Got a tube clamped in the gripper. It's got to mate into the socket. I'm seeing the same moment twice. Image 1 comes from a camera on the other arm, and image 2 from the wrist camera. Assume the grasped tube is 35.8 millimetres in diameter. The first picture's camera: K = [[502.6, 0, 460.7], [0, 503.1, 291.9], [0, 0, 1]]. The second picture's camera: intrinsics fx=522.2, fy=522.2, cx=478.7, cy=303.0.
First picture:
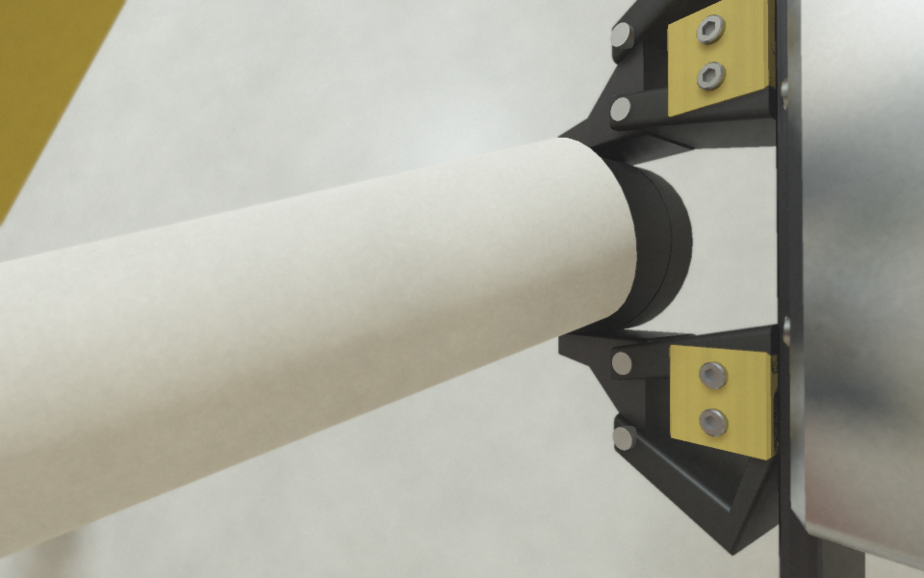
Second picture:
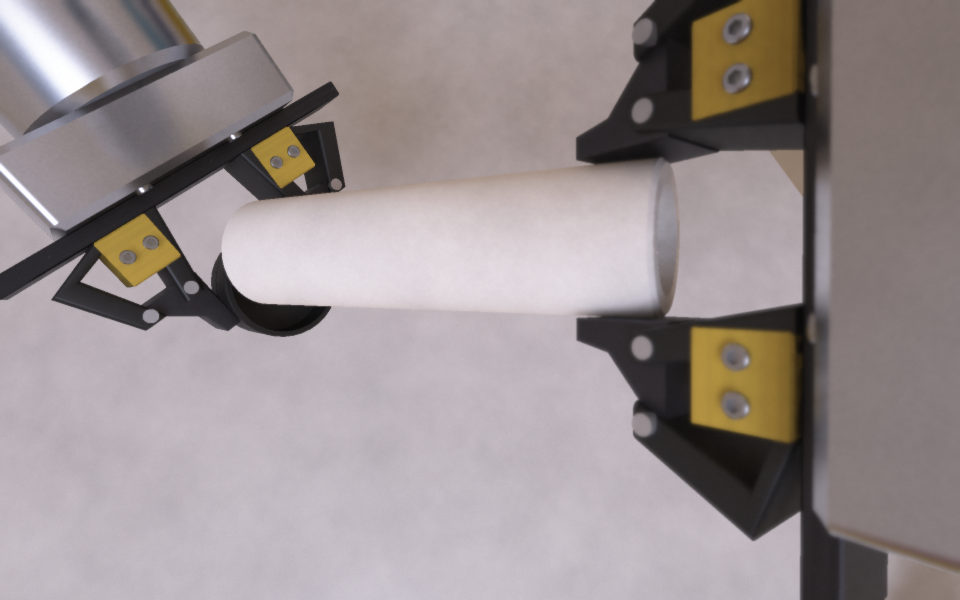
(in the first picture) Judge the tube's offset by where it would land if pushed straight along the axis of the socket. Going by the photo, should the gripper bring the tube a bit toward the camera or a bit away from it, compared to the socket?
A bit away from the camera, 12.8 mm.

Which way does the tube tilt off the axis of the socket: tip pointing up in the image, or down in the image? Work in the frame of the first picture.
Up

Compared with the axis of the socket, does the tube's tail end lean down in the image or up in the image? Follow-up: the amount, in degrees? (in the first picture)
Down, 19 degrees

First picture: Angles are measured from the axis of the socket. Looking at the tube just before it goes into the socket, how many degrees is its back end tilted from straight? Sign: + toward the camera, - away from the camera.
-12°

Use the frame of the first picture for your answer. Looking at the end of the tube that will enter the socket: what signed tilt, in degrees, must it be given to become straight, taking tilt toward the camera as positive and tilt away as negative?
-12°
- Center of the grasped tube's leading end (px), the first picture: (569, 232)
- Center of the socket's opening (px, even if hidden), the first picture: (551, 243)
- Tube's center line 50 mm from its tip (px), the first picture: (314, 311)
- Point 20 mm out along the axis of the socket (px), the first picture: (484, 237)
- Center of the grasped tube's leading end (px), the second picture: (268, 252)
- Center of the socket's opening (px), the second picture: (285, 281)
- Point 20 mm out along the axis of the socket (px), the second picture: (304, 280)
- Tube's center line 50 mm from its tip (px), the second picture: (381, 248)
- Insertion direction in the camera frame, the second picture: [-0.62, -0.01, 0.79]
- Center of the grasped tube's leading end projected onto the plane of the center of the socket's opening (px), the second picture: (260, 254)
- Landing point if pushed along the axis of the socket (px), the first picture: (599, 235)
